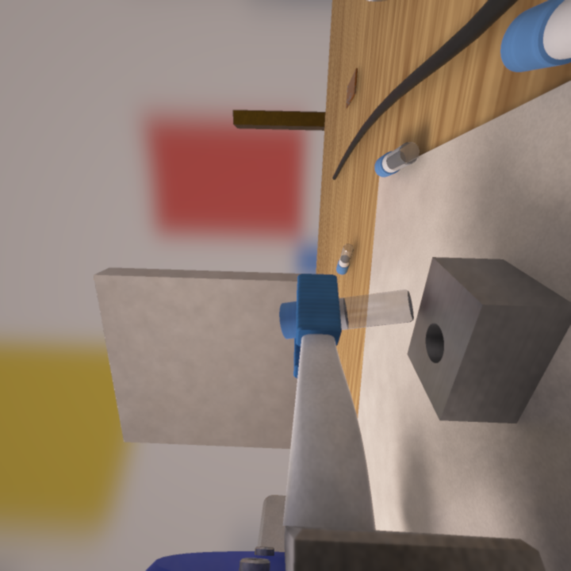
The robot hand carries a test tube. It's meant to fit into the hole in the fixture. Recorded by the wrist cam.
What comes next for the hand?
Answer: Tilt the test tube's rear end 8.7° toward the top of the picture and 15.5° toward the viewer, pivoting on its tip. Shift the test tube 10.3 mm toward the bottom of the picture and 7.2 mm toward the viewer. Then slide it straight in.

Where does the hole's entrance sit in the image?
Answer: (434, 342)

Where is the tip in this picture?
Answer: (410, 305)

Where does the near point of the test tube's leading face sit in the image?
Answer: (412, 305)

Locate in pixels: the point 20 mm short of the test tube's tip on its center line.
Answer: (343, 313)

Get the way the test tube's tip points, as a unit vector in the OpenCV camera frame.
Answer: [0.95, -0.15, -0.26]

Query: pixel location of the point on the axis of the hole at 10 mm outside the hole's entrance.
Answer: (397, 341)

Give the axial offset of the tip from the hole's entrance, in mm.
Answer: 3.4 mm

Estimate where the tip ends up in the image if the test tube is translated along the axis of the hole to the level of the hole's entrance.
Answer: (422, 305)
